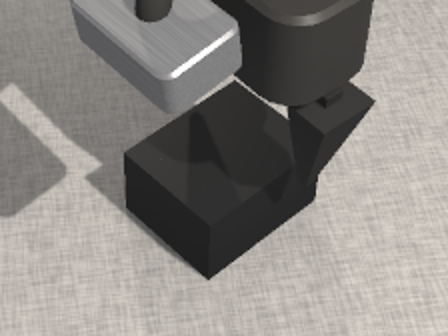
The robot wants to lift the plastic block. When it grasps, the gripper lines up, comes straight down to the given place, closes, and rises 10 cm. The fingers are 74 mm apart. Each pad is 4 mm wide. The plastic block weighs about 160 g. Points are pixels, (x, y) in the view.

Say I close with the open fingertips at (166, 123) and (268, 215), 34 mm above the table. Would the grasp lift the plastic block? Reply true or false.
true
